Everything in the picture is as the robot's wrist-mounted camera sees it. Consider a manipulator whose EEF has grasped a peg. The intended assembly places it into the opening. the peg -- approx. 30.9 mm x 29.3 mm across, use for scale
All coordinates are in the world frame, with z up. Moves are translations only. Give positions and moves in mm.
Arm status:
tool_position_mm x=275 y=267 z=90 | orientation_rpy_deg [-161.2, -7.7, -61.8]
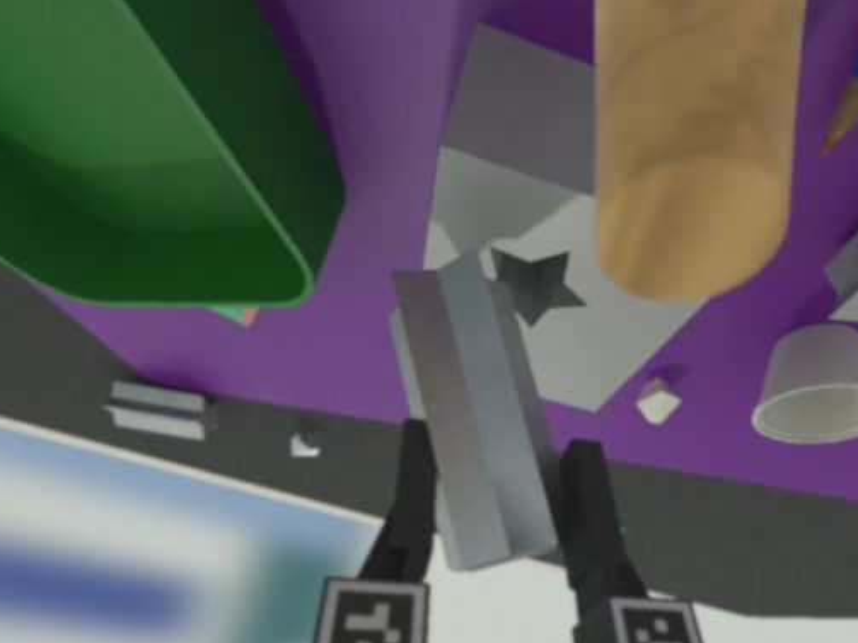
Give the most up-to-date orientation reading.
[-161.2, -7.7, -61.8]
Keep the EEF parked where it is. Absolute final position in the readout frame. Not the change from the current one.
x=275 y=267 z=90
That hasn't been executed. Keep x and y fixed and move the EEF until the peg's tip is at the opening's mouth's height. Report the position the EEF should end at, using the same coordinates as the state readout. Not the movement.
x=275 y=267 z=76
